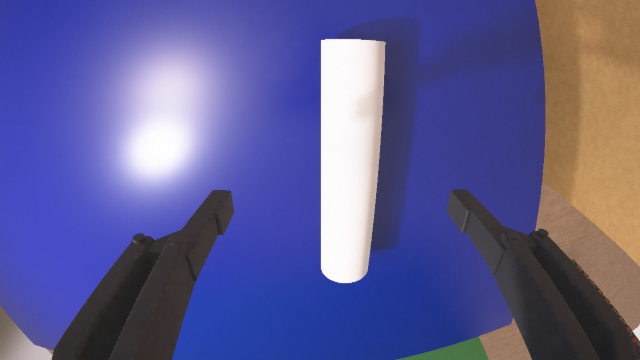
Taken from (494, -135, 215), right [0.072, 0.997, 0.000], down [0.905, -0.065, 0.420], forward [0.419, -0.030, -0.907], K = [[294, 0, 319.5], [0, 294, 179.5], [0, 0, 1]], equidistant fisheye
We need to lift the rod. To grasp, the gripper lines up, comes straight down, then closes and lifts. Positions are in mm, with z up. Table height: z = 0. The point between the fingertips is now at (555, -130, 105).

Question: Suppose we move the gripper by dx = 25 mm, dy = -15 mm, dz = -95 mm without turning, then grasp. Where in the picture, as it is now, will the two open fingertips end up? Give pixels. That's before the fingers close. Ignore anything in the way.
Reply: (252, 170) and (378, 170)

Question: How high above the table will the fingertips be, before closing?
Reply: 10 mm

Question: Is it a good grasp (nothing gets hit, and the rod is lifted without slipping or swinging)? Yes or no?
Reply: Yes

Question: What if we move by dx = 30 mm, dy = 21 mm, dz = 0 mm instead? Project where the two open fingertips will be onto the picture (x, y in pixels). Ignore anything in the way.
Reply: (288, 252) and (475, 246)

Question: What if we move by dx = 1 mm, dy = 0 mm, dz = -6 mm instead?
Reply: (236, 196) and (443, 195)
